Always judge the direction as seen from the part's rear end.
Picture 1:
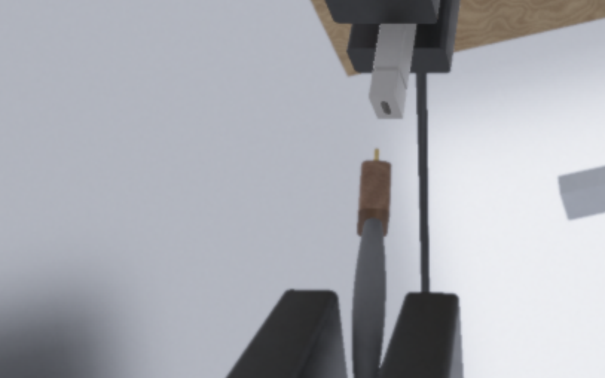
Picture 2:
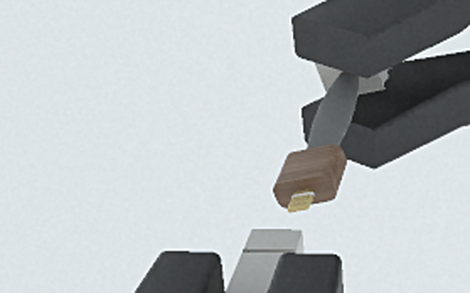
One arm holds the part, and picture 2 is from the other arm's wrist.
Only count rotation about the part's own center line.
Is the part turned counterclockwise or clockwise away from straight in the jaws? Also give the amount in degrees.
14° clockwise
